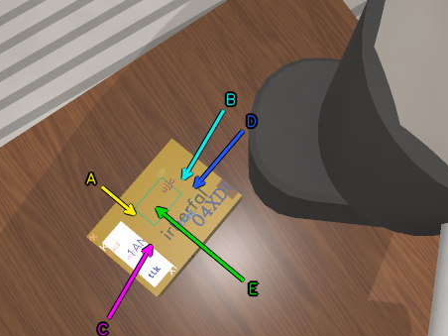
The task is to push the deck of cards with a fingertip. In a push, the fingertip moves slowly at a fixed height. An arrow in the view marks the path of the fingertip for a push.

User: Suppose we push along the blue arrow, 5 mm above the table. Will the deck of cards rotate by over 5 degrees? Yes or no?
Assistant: No
